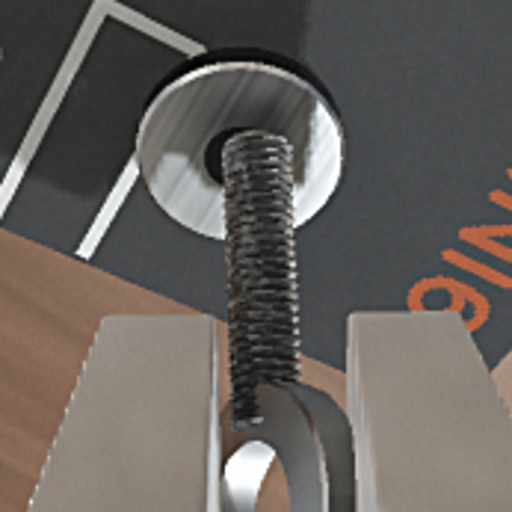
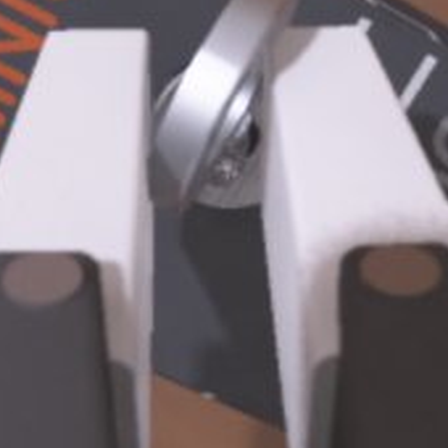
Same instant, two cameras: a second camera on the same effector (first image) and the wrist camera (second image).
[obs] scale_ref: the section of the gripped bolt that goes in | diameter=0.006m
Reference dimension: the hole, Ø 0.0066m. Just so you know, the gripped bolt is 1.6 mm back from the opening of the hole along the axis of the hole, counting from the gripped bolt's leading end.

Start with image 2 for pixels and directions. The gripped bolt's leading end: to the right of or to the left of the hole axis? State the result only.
Left
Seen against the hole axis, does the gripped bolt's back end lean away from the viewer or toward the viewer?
Toward
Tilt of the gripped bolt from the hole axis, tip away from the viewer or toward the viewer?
Away
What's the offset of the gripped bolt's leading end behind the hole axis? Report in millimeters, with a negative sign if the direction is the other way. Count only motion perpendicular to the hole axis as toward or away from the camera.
+2
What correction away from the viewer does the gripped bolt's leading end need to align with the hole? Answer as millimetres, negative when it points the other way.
-2
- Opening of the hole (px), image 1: (241, 159)
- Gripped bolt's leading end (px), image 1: (256, 145)
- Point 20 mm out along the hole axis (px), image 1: (240, 301)
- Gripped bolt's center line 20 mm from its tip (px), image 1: (265, 370)
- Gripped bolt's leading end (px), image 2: (219, 161)
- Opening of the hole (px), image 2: (230, 137)
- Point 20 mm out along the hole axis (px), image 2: (240, 211)
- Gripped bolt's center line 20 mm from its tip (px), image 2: (220, 124)
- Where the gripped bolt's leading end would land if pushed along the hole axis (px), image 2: (218, 156)
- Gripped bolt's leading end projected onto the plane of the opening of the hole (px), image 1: (256, 135)
